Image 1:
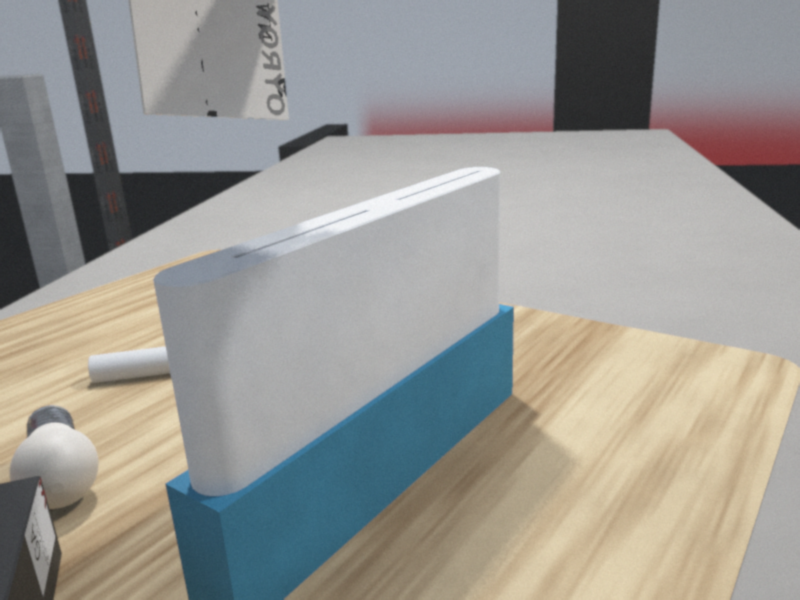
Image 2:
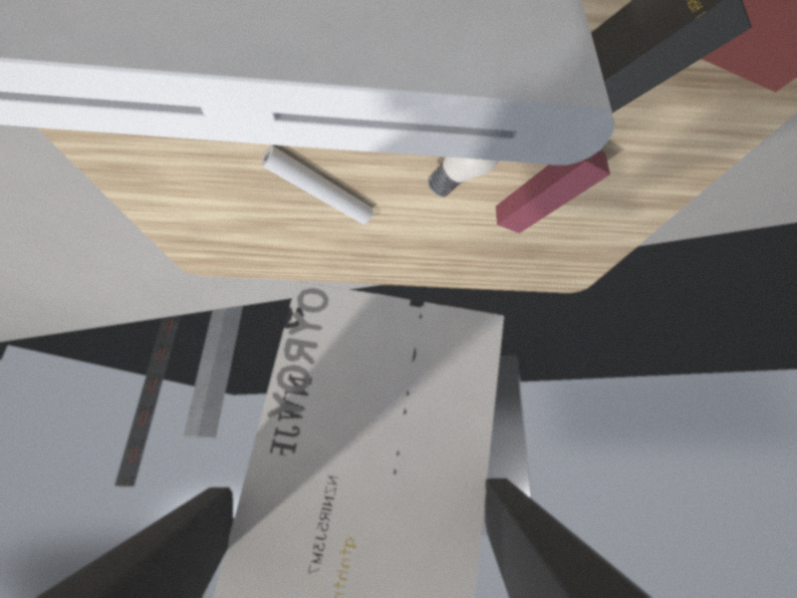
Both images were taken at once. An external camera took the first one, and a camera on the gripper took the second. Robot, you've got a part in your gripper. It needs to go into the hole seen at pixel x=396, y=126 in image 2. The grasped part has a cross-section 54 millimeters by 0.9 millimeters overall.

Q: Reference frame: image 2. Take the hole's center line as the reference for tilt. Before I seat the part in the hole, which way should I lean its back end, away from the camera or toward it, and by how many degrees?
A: Toward the camera, by 7 degrees.
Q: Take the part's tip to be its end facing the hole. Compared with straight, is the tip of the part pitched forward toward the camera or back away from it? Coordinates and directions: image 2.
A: The tip is pitched forward toward the camera.
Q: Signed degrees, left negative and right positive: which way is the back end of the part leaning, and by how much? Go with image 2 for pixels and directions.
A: -8°
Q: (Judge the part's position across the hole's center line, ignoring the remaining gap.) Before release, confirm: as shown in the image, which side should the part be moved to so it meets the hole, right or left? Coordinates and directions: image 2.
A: Left
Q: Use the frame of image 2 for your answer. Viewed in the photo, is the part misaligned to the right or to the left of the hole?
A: Right
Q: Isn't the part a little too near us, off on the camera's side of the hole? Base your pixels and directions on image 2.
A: No
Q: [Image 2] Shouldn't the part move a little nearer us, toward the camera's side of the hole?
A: Yes
